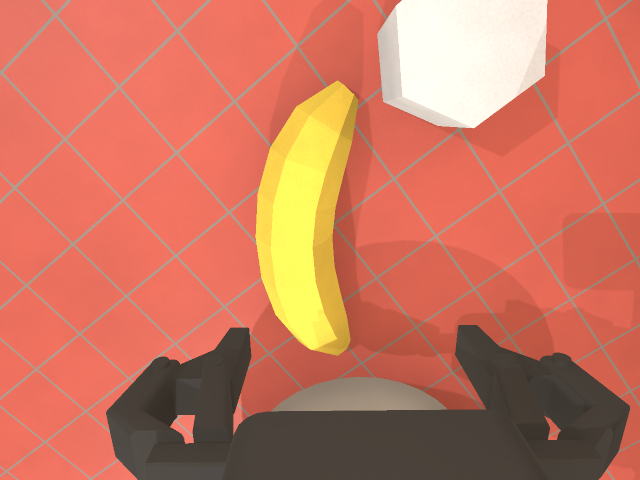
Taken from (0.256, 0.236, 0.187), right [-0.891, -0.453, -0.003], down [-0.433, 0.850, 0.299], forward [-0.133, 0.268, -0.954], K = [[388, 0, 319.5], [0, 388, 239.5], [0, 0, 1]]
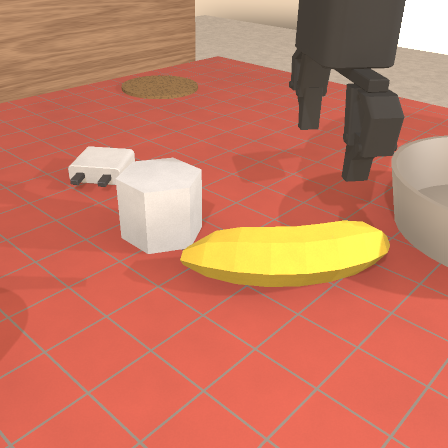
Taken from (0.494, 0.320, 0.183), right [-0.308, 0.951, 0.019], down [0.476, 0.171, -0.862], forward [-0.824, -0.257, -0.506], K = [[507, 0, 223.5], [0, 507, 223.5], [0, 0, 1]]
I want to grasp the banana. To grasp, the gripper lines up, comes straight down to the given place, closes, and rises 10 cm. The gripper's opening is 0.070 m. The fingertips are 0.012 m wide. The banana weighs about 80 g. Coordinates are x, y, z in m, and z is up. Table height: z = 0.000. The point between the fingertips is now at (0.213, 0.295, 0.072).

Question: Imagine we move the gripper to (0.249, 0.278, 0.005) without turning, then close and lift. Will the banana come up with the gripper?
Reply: Yes
